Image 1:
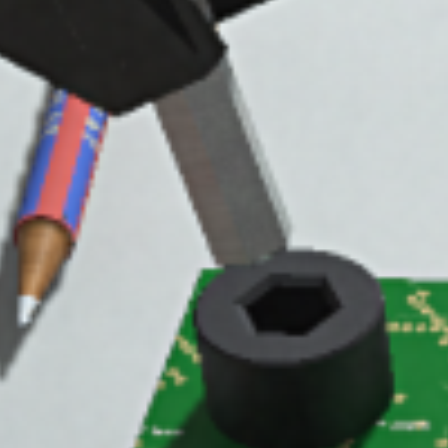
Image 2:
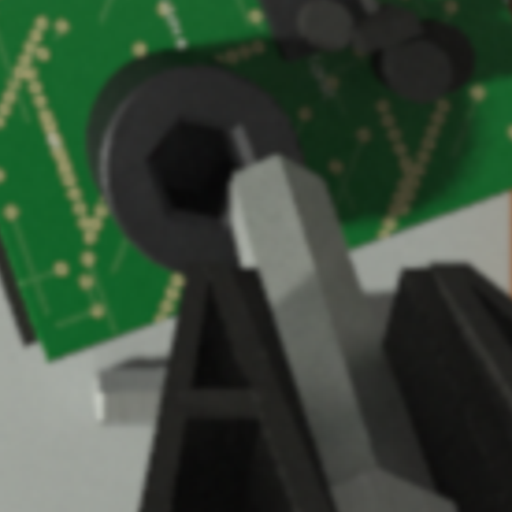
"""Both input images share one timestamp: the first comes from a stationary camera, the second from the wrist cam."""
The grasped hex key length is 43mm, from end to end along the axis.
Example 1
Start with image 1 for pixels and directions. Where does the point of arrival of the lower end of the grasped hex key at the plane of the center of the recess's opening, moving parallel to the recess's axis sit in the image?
(267, 328)
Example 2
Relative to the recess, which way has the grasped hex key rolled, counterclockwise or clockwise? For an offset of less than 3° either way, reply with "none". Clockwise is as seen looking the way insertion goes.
clockwise
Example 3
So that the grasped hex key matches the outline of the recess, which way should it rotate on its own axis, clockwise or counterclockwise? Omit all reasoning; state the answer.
counterclockwise
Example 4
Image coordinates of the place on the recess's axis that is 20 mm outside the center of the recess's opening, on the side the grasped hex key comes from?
(264, 139)
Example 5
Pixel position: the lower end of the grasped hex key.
(256, 251)
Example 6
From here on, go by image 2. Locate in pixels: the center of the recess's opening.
(204, 172)
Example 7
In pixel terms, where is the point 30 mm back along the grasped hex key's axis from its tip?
(357, 469)
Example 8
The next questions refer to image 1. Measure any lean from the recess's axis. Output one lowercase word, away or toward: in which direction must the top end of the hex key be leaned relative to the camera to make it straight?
toward
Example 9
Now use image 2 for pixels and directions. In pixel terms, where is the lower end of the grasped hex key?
(275, 196)
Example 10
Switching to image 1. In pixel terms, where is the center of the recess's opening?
(288, 304)
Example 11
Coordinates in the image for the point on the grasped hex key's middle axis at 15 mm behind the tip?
(202, 113)
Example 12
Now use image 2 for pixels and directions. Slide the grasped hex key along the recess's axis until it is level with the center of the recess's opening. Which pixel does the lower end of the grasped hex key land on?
(248, 170)
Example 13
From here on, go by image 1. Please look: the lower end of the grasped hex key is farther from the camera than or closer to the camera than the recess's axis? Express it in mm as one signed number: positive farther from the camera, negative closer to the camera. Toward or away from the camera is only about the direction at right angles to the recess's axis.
-3.4
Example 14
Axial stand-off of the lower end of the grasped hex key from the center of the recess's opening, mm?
9.4 mm
